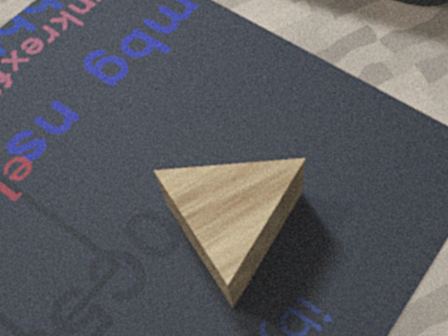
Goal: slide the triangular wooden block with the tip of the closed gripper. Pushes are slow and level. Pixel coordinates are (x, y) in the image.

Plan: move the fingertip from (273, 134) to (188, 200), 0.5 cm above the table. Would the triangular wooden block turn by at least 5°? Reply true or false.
true
